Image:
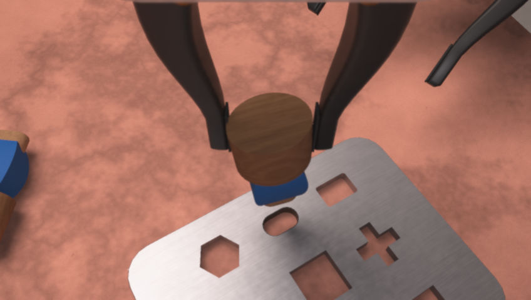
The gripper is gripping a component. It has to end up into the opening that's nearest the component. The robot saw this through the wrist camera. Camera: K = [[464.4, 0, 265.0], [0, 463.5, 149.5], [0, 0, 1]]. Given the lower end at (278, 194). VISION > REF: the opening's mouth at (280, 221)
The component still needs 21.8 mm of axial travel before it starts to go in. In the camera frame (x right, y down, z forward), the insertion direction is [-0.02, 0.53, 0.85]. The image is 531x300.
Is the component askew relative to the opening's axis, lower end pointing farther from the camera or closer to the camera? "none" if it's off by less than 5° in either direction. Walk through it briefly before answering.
If it were straight, the component would be seen about 27° from end-on
It's seen about 24° from end-on
Its back end leans 27 - 24 = 3° closer to the camera, so its lower end points farther from the camera
=> none
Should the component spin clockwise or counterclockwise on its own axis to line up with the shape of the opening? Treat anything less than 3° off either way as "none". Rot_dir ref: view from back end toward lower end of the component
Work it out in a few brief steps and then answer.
Across its lower end, its midline runs from (260, 199) to (295, 189)
Matched to the opening, that would run from (262, 203) to (293, 185)
So it's rolled about 17° clockwise
=> counterclockwise
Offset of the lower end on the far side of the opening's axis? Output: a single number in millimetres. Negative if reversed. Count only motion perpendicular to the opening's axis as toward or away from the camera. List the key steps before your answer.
Lower end at (278, 194), opening at (280, 221)
Gap along the axis ≈ 21.8 mm
Pushed straight in, it lands at (276, 215)
Its miss has a component of 5.2 px farther from the camera
Scale that way ≈ 2.0 px/mm
Offset = 5.2 / 2.0 = 2.6 mm
=> 2.6
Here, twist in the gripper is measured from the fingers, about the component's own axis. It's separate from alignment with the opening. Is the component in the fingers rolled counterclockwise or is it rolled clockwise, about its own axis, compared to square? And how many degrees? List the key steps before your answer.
Across its lower end, its midline runs from (260, 199) to (295, 189)
Square in the fingers, that would run from (259, 195) to (296, 193)
So it's rolled about 15° counterclockwise
=> counterclockwise, 15°
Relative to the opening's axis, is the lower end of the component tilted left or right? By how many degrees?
right, 5°
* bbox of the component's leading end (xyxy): [259, 182, 296, 206]
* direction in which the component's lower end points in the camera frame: [0.07, 0.48, 0.87]
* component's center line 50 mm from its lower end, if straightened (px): (284, 127)
